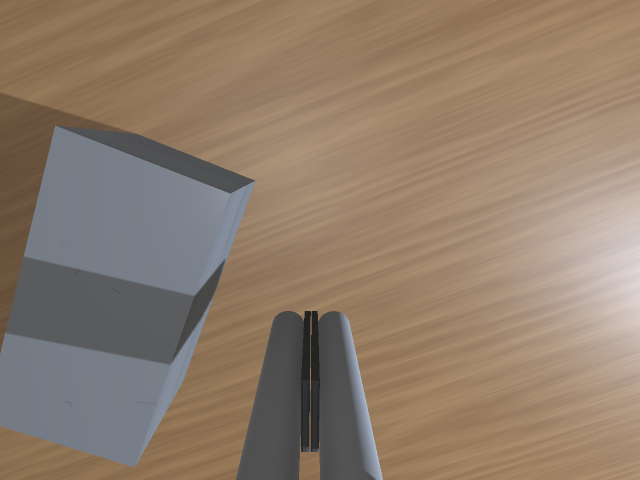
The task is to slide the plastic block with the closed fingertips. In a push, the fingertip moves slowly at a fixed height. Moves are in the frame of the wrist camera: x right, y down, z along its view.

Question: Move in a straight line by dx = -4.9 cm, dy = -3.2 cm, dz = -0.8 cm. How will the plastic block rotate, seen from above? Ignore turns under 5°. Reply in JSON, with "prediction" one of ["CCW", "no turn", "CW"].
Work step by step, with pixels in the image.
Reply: The push goes from (310, 336) to (134, 226).
In the image, it goes mostly left.
The center of mass is at (135, 286). Projected to the push's height, it's at (122, 297).
The push's line passes above the center of mass.
Pushing left, above the center of mass, turns it counterclockwise.
Answer: {"prediction": "CCW"}
